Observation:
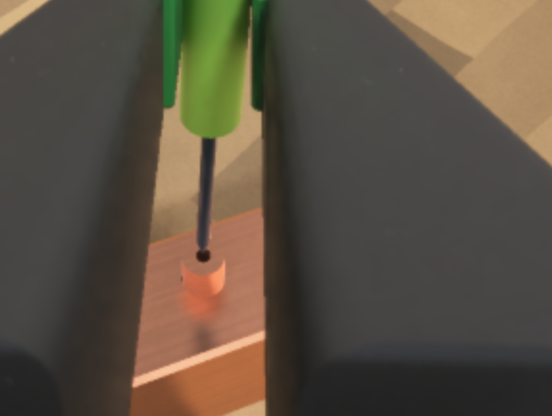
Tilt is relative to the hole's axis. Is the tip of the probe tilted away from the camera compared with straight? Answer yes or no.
no
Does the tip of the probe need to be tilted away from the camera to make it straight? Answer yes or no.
yes
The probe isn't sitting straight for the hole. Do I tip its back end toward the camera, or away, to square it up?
Toward
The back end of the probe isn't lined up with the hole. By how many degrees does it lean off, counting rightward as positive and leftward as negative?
+2°
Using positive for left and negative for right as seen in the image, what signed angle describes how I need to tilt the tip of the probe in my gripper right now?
-2°
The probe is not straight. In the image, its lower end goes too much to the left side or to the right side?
left
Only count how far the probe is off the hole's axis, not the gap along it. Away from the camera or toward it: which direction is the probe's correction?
Away from the camera.
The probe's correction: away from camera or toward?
Away from the camera.
